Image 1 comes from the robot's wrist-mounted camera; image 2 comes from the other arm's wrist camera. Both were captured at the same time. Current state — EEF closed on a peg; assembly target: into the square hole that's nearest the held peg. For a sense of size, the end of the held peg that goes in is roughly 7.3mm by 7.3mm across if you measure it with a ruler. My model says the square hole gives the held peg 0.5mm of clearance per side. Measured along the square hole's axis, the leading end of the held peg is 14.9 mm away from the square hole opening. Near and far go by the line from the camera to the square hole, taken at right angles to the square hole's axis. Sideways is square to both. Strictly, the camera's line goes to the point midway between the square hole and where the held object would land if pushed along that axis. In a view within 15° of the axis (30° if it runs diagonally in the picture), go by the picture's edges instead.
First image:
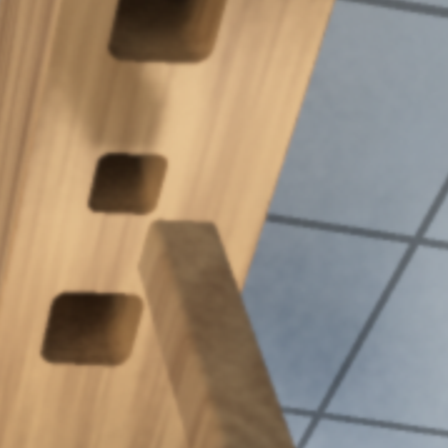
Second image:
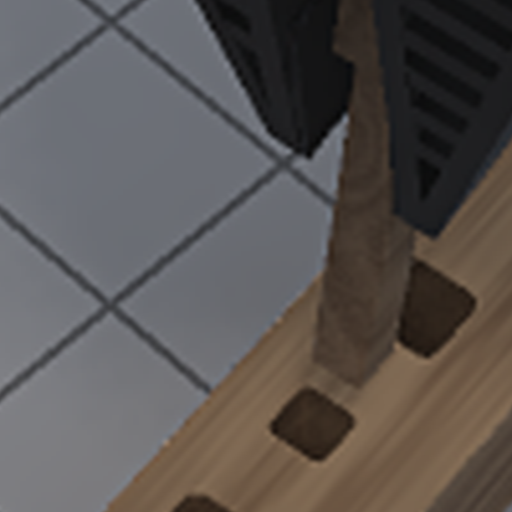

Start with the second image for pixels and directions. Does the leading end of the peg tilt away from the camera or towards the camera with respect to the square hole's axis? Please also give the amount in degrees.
2° away
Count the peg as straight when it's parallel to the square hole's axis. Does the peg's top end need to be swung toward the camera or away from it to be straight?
The top end needs to be swung away from the camera.
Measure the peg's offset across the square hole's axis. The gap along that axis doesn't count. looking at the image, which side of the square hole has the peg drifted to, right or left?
right
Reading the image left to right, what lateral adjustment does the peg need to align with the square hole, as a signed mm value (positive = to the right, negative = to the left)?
-2.9 mm
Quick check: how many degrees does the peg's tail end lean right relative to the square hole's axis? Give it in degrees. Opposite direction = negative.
-1
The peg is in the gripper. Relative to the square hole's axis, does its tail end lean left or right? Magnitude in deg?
1° left
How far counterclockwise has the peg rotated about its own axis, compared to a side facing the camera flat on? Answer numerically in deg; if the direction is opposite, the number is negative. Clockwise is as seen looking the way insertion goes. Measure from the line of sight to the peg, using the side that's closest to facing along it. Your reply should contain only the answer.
-27
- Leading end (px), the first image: (175, 245)
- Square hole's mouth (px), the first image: (127, 184)
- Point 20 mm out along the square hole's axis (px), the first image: (159, 283)
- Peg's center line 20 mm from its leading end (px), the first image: (213, 364)
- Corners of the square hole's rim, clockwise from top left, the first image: (98, 151), (170, 155), (154, 215), (85, 212)
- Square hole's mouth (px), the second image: (312, 424)
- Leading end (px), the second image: (351, 354)
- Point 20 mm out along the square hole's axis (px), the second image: (331, 325)
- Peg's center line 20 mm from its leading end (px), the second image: (370, 250)
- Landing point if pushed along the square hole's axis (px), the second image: (336, 426)
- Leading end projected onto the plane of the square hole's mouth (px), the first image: (150, 173)
